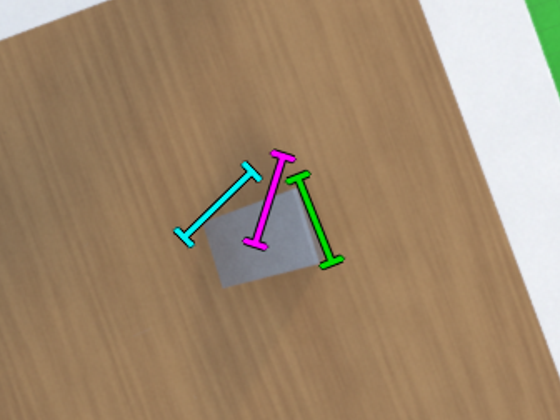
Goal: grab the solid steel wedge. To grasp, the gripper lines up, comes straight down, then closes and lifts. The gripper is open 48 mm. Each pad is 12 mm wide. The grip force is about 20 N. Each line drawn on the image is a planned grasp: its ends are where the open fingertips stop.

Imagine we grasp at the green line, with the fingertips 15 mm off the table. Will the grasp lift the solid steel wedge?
Yes.
